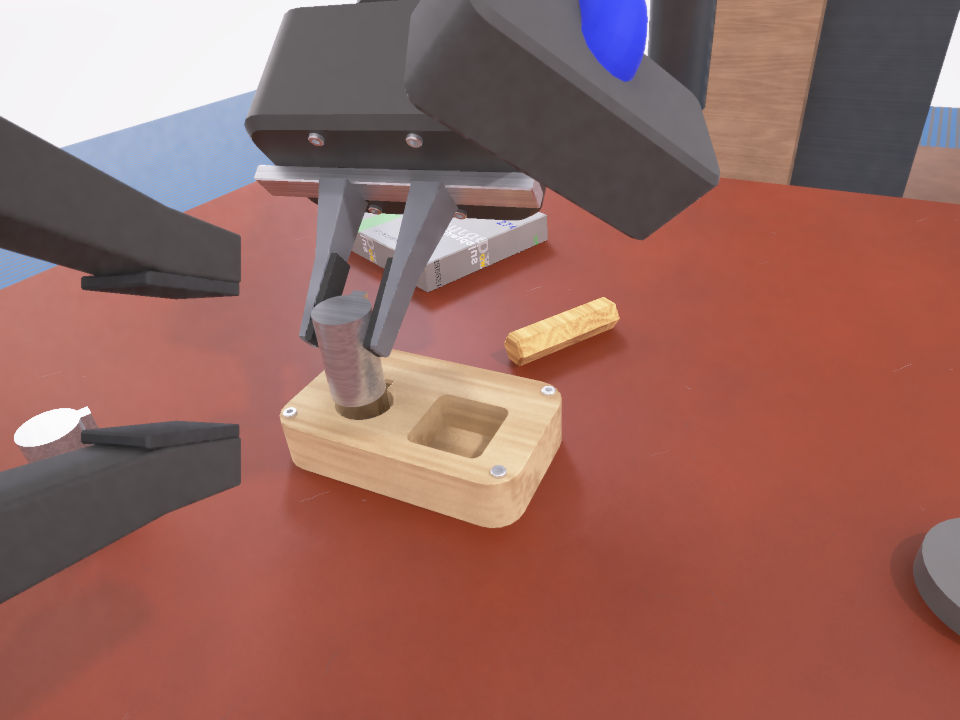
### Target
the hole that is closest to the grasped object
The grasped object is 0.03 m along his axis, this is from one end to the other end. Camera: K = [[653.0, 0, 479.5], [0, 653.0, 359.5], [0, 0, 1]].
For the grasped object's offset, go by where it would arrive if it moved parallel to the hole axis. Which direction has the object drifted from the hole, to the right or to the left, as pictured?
It has drifted to the left.
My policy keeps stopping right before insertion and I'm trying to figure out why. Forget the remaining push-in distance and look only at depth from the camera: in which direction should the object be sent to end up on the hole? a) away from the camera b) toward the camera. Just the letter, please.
a
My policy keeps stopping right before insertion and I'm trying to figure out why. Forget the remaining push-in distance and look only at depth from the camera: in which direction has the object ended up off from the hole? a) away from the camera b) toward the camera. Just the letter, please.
b
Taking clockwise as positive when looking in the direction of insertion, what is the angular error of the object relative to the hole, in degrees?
-5°
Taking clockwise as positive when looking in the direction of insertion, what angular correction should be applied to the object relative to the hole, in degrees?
5°
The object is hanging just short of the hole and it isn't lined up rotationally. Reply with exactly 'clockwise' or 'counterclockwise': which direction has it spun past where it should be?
counterclockwise
